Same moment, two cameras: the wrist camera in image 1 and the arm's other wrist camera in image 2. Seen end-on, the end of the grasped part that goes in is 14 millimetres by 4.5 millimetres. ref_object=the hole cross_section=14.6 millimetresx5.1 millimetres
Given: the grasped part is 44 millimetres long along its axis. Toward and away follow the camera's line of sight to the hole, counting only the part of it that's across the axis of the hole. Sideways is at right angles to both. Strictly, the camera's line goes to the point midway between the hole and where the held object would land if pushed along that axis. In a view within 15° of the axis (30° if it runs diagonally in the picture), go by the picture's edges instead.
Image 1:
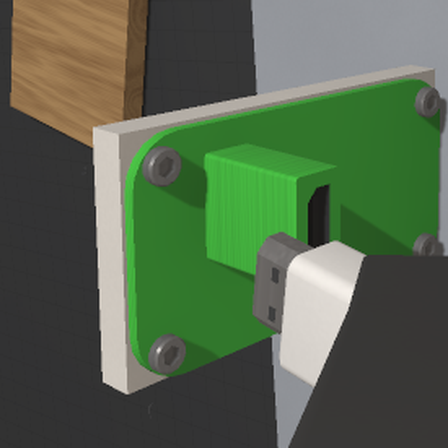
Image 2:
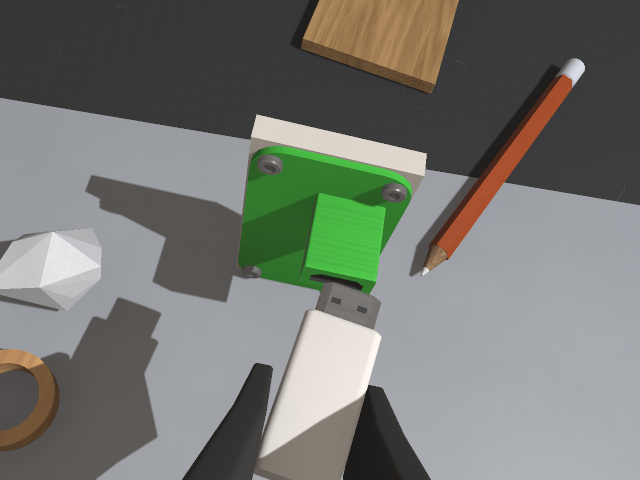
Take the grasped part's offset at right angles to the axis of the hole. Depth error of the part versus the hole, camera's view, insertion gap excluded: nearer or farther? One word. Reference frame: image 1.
nearer
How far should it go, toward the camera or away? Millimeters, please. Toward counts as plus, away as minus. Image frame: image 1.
-21 mm
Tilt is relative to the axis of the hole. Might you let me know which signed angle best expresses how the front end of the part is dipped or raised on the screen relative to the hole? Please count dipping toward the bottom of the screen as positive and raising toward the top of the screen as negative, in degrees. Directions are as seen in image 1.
-7°
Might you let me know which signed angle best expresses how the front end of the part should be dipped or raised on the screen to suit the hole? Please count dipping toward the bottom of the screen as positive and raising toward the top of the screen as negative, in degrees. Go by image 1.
+7°
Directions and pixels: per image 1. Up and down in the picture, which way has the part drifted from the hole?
Down
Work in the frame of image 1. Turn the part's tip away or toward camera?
away
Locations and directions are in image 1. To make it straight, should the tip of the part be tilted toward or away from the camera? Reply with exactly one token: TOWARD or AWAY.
AWAY
